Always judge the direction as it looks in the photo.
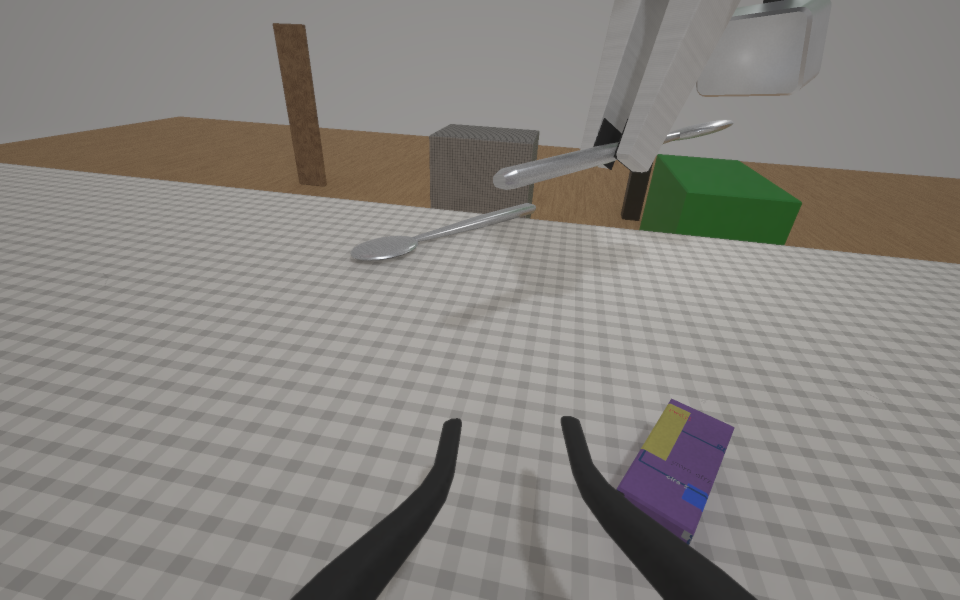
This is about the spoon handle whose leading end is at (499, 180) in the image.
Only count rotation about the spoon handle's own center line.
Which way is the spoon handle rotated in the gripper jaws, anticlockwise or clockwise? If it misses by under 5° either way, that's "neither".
Anticlockwise
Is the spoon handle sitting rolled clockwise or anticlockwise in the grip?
Anticlockwise
